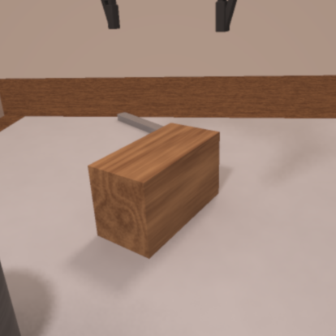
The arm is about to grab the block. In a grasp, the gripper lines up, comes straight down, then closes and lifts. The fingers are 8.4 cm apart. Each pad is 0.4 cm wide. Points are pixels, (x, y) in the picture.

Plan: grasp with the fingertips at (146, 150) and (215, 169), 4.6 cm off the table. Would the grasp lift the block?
Yes.
